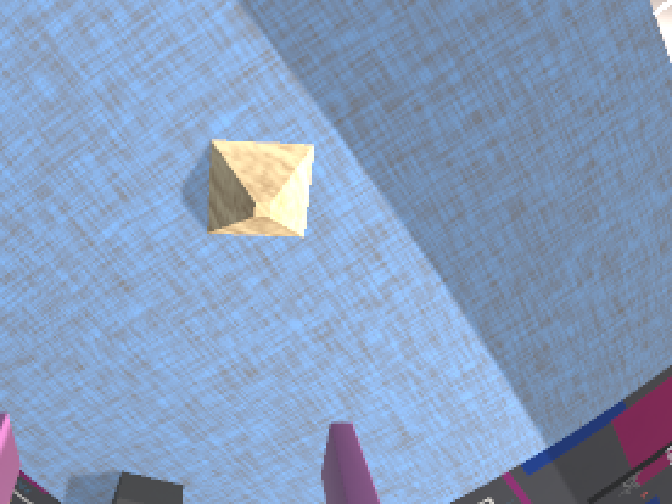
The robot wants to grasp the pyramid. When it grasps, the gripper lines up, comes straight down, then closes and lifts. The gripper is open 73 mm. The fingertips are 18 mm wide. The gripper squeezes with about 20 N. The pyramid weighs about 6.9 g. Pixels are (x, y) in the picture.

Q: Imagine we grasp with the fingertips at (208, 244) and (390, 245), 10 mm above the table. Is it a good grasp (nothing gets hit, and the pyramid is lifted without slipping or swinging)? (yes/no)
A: no
